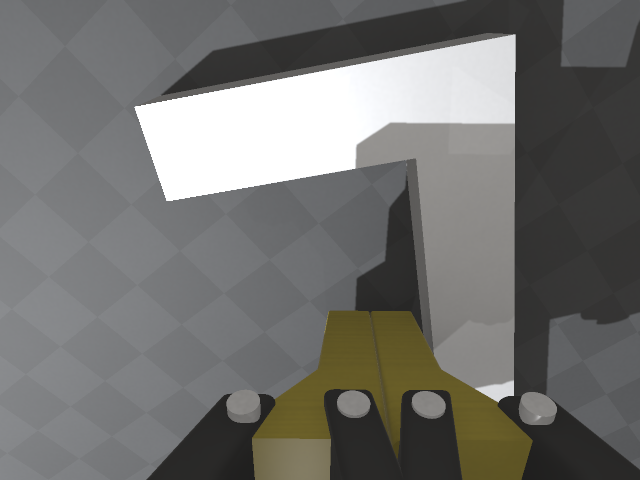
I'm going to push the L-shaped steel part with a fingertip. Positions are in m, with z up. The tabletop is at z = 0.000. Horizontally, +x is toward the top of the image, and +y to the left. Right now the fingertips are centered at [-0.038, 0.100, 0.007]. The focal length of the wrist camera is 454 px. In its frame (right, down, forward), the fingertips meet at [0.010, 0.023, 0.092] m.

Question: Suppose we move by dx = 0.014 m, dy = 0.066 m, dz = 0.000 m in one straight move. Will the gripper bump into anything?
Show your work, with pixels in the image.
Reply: Path of the gripper's tip: [367, 354] to [24, 297]
Height above the table: 0.007 m to 0.007 m
Nothing is in the way.
Answer: No.

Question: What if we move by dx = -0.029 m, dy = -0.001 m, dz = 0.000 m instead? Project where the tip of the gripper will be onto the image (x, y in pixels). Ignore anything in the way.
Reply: [364, 453]

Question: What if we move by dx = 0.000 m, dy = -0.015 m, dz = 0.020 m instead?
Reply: [468, 436]
